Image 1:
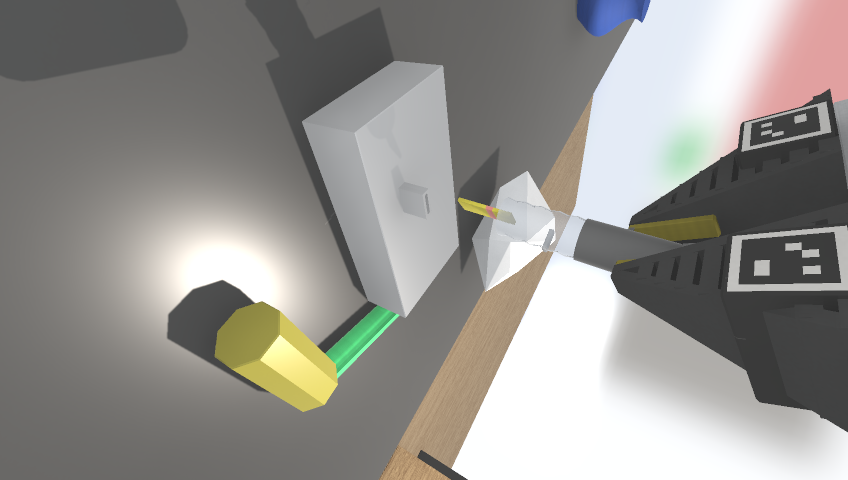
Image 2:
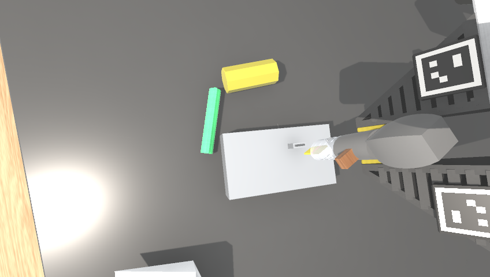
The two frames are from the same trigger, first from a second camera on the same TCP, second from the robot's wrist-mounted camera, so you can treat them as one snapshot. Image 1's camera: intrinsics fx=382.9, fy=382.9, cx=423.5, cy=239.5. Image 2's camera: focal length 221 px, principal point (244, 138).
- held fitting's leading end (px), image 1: (461, 203)
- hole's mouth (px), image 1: (427, 204)
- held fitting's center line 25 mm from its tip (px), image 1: (529, 223)
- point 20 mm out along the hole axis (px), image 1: (477, 218)
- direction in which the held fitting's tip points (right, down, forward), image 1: [-0.83, -0.31, 0.47]
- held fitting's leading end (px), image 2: (308, 150)
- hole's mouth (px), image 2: (299, 145)
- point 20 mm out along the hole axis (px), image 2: (312, 144)
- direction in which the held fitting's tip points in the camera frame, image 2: [-0.21, 0.10, 0.97]
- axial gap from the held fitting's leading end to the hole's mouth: 1.16 cm
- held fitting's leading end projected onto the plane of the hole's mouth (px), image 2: (301, 151)
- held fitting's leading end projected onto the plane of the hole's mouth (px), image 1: (433, 195)
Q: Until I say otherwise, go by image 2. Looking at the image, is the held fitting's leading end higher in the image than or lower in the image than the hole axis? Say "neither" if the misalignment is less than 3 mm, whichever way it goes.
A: lower
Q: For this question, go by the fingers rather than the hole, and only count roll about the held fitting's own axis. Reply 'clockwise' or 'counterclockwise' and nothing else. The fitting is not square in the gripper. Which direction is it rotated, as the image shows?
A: counterclockwise
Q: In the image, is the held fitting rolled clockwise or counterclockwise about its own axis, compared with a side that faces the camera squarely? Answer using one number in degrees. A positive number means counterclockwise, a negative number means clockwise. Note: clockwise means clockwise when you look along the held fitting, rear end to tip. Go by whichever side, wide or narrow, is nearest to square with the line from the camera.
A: 31.0
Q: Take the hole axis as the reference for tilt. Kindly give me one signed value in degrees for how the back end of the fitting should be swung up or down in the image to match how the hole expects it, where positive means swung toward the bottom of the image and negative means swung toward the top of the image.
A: +1.7°
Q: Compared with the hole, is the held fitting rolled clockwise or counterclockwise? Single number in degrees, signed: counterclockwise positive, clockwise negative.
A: 29.9
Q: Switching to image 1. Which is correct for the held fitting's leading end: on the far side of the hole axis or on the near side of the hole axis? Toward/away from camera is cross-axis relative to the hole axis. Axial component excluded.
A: far side
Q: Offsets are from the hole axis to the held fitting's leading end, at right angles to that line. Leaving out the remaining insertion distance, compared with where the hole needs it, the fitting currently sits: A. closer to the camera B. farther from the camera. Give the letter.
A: B
